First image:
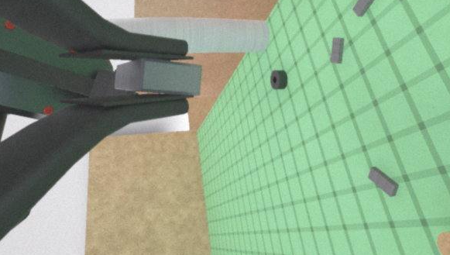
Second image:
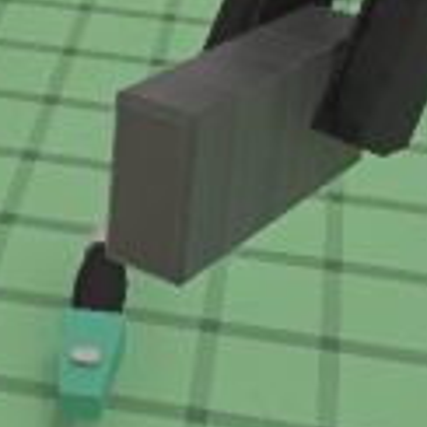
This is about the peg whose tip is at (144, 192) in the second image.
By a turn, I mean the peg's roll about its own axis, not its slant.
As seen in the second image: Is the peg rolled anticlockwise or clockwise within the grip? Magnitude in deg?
anticlockwise, 6 degrees
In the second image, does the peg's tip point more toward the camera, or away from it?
toward
